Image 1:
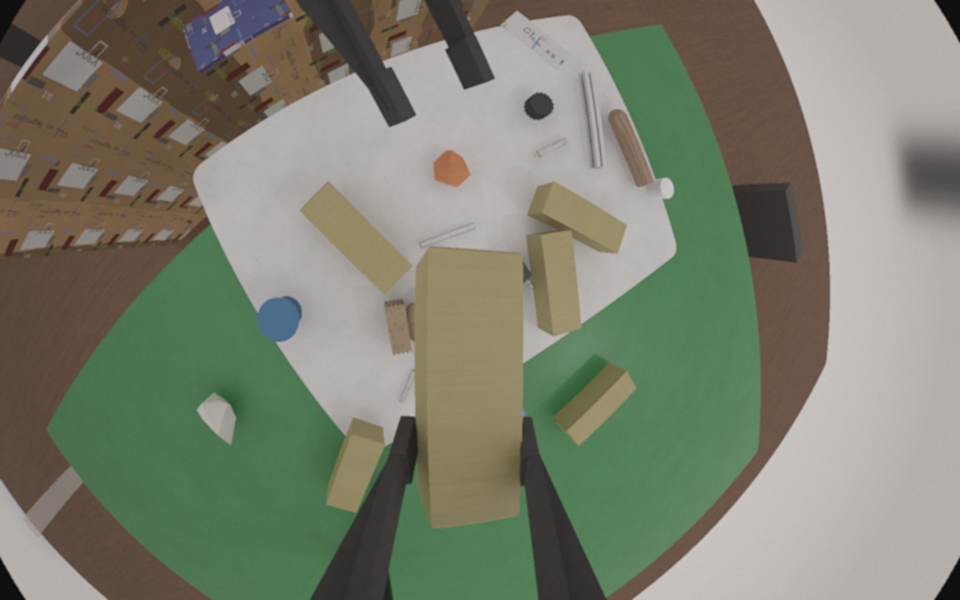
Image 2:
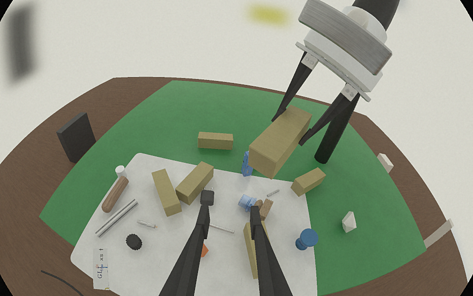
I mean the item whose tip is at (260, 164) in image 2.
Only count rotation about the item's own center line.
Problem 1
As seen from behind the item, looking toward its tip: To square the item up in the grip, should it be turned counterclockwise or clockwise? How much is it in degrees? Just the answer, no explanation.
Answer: 18° counterclockwise

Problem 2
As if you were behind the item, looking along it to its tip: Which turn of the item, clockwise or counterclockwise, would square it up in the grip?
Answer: counterclockwise

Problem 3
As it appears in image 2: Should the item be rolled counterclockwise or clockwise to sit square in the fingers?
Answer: clockwise

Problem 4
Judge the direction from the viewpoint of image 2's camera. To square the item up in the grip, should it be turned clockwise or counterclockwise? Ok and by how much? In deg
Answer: 18° clockwise
